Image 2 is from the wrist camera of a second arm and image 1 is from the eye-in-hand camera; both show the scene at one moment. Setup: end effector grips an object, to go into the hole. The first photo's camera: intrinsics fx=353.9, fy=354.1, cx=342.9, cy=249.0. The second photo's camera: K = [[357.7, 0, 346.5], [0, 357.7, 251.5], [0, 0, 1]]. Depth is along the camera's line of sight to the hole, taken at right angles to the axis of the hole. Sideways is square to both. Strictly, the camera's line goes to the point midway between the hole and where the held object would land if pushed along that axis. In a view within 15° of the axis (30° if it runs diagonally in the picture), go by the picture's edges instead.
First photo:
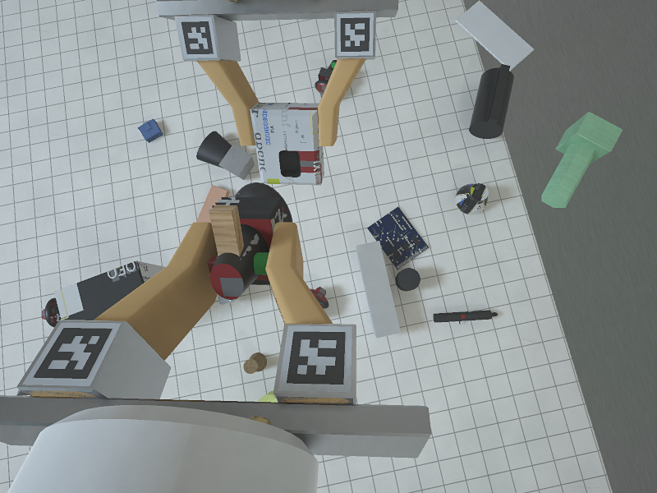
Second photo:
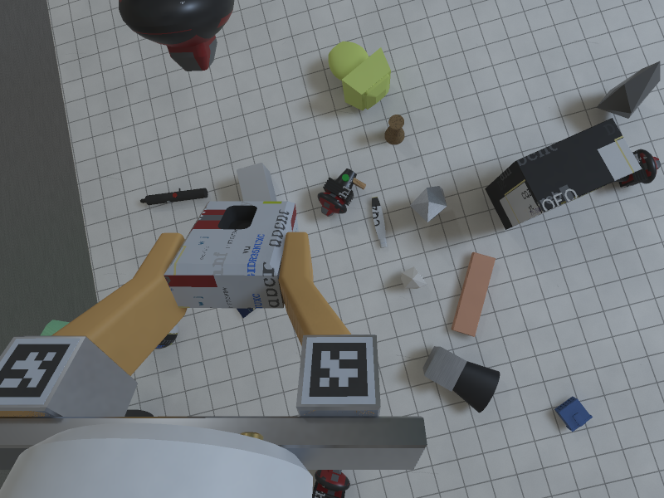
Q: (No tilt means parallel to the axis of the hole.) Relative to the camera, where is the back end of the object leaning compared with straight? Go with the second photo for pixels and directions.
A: Toward the camera
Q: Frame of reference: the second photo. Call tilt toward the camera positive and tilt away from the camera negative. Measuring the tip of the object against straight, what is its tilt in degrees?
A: -5°
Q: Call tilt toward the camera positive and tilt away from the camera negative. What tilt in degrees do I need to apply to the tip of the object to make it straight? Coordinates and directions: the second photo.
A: +5°
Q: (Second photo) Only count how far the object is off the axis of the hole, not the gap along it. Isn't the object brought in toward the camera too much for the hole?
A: No
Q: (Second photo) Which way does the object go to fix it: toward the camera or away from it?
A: Toward the camera, 3 mm.
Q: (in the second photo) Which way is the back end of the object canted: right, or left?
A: It's canted left.
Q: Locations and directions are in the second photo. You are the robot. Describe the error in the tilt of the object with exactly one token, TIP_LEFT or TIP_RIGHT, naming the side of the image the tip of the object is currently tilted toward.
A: TIP_RIGHT
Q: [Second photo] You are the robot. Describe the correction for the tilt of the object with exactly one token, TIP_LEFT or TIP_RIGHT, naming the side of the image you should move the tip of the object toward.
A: TIP_LEFT
